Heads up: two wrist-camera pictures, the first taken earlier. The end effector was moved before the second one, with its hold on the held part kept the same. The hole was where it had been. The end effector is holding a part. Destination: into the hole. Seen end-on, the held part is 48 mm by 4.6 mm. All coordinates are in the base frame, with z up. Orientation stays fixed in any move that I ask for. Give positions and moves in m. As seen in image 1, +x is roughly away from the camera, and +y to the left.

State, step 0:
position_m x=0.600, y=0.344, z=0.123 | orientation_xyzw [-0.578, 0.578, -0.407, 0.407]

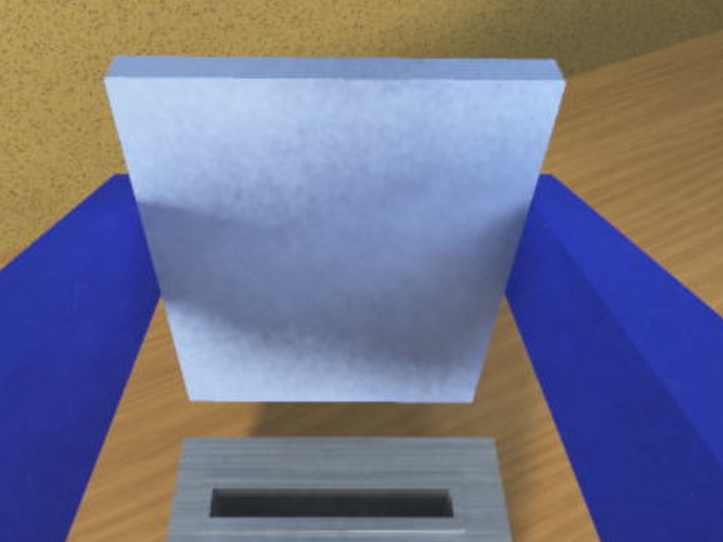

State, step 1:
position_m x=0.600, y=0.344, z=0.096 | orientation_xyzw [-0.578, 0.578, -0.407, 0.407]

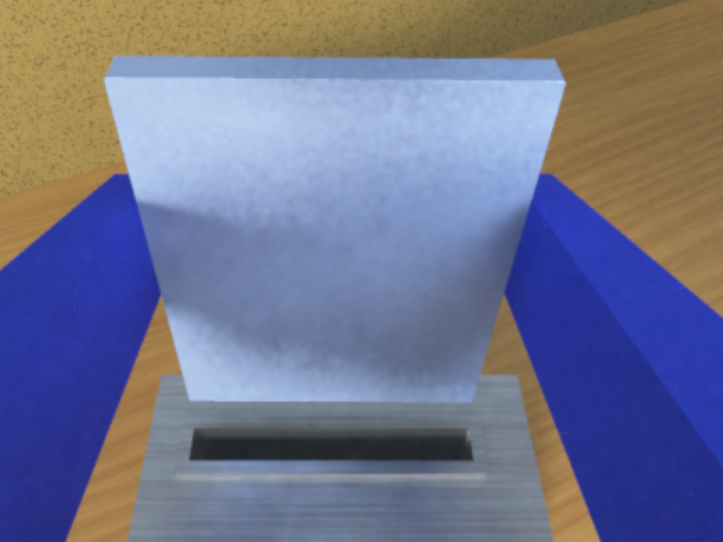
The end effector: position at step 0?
x=0.600, y=0.344, z=0.123

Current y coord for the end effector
0.344 m
